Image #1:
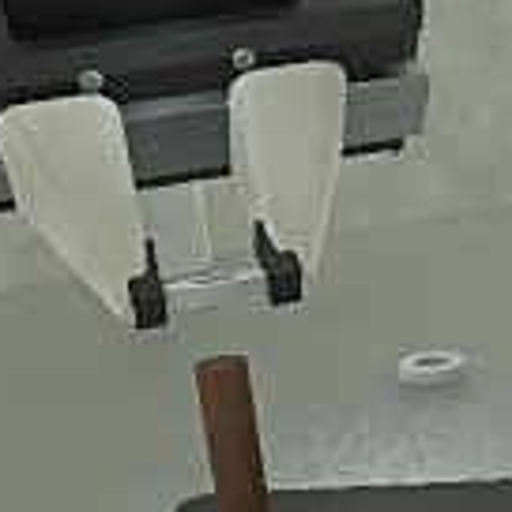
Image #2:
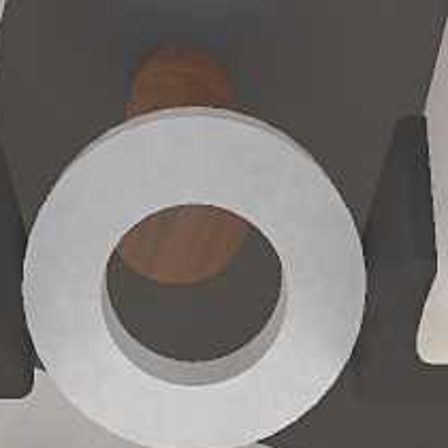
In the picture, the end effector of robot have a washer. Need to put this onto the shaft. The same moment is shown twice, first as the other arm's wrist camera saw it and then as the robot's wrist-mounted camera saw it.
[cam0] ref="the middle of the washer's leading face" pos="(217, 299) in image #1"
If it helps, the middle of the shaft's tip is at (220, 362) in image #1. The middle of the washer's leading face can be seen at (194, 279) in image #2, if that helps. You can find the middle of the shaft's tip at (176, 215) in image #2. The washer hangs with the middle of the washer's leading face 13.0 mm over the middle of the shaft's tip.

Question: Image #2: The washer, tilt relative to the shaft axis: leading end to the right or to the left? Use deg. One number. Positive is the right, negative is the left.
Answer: 0
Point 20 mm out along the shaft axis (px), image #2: (171, 323)
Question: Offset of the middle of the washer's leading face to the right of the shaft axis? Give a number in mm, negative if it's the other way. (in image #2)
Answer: 1.3
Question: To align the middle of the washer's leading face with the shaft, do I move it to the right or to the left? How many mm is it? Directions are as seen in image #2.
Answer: Left, 1.3 mm
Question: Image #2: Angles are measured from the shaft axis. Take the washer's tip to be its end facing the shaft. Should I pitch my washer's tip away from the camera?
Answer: No.
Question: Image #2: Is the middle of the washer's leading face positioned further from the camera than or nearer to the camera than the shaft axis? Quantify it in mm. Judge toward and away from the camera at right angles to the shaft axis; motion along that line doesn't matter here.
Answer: Nearer, 0.1 mm
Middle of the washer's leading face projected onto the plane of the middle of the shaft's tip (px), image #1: (226, 361)
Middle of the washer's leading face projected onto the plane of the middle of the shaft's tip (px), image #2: (194, 214)
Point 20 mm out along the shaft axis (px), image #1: (205, 267)
